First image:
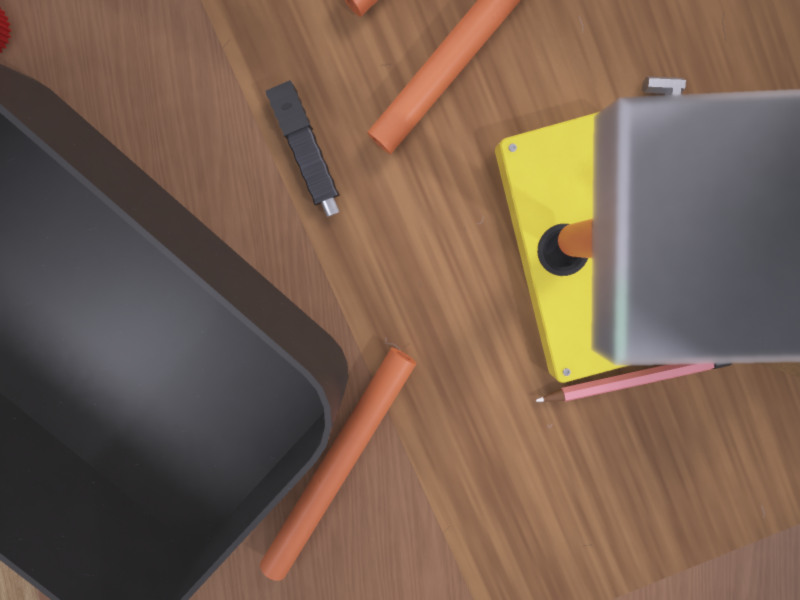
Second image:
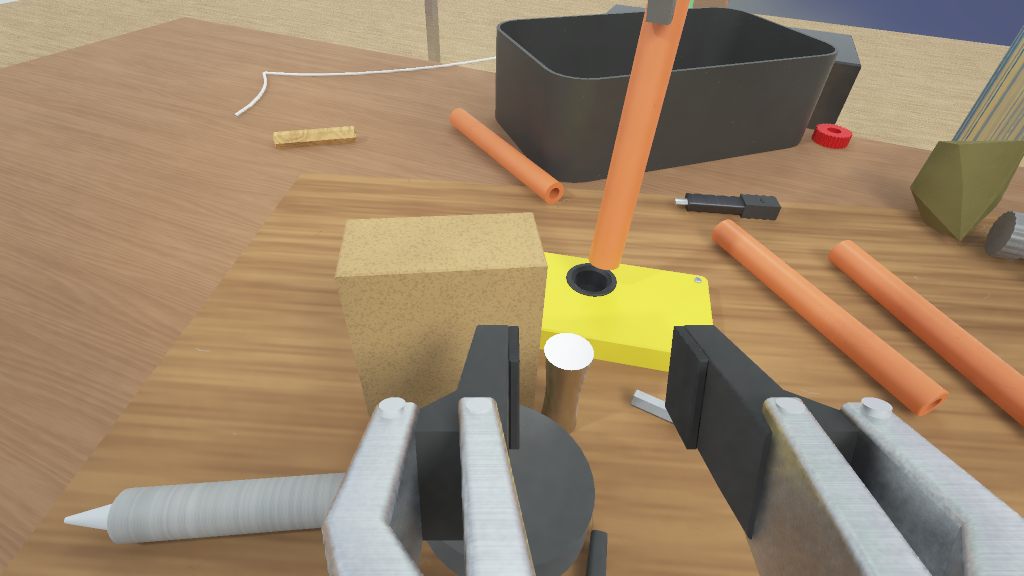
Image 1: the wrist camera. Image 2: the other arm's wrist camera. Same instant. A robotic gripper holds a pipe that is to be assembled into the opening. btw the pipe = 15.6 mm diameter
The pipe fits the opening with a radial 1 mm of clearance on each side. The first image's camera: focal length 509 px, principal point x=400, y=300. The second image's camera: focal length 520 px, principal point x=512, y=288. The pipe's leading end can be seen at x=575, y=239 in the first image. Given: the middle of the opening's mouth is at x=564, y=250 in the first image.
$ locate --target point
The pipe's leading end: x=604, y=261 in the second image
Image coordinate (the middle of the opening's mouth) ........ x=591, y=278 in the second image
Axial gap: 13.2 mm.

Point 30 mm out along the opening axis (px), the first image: x=586, y=251
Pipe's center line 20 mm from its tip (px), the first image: x=583, y=239
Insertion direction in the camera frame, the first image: [-0.01, -0.11, 0.99]
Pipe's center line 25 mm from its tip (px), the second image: x=615, y=216
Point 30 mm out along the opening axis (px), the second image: x=600, y=230
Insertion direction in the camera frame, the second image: [-0.03, 0.75, 0.66]
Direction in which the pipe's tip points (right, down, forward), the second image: [-0.12, 0.83, 0.54]
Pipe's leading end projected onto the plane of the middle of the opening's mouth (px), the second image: x=600, y=282
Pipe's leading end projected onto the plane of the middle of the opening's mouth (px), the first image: x=565, y=239
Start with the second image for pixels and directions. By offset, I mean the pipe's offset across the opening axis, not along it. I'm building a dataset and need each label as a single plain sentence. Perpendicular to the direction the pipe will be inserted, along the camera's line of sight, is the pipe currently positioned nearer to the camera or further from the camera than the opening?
It is positioned nearer to the camera.
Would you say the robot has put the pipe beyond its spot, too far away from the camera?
No
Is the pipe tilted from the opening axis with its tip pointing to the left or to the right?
Left
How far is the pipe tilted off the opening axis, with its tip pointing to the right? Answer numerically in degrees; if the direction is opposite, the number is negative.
-3
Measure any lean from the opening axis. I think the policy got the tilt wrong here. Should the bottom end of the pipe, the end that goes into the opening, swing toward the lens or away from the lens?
away
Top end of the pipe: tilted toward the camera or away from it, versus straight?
Away
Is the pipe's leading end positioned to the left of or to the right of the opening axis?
Right
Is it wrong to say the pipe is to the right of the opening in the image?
No
